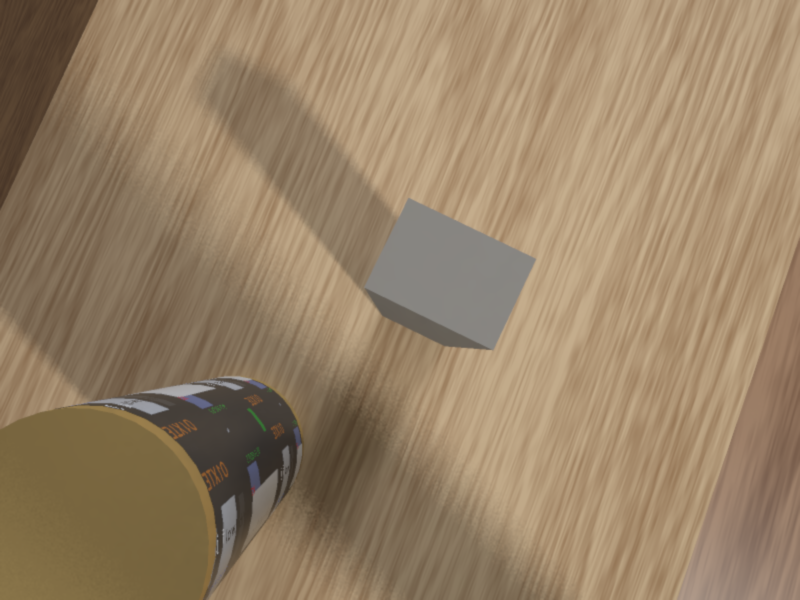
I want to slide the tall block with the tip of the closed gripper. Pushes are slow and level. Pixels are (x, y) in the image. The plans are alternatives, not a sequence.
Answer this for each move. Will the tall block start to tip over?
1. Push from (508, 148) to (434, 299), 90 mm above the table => Yes
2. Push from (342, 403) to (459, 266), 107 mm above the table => Yes
